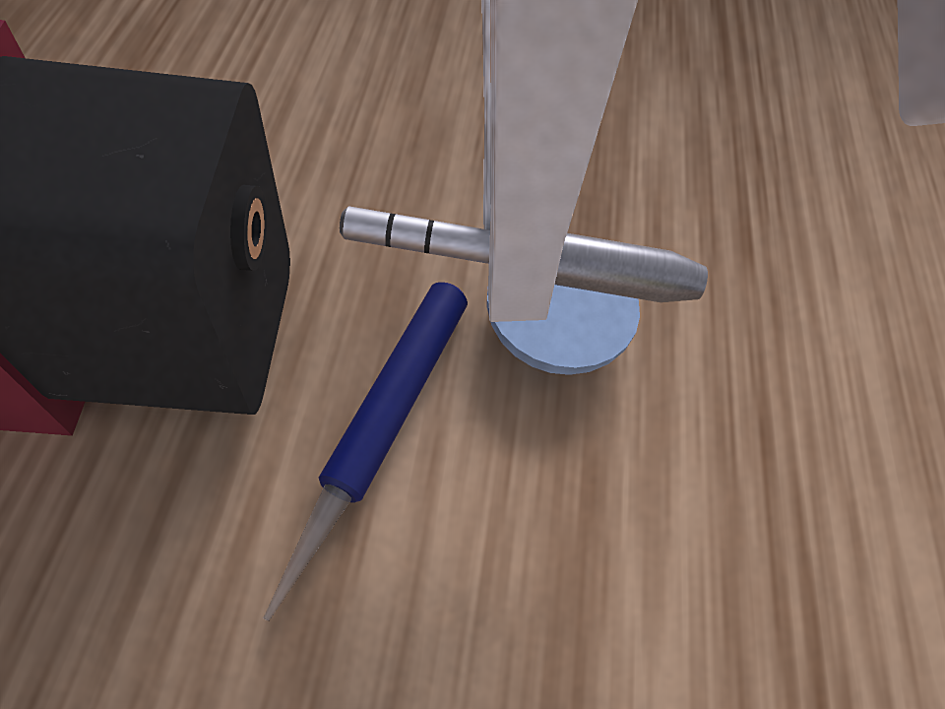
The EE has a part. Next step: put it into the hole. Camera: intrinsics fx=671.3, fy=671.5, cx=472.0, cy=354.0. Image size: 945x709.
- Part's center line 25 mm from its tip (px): (470, 243)
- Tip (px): (342, 222)
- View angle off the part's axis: 78.6°
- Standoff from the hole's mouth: 17.2 mm

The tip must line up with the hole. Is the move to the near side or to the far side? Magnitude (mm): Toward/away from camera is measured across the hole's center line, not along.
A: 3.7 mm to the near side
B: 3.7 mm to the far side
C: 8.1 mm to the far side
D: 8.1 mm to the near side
B

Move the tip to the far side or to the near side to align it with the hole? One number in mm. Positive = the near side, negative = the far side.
-3.7
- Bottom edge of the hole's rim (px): (255, 246)

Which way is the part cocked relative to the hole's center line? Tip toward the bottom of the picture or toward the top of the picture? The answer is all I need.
Up

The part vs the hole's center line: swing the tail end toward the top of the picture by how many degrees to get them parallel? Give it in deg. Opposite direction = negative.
4.0
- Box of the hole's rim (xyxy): [251, 211, 260, 246]
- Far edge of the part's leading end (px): (344, 222)

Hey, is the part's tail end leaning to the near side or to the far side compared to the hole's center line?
Near side

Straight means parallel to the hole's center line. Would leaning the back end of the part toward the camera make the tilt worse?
Yes
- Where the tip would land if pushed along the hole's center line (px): (251, 213)
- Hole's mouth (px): (256, 228)
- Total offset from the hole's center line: 4.7 mm
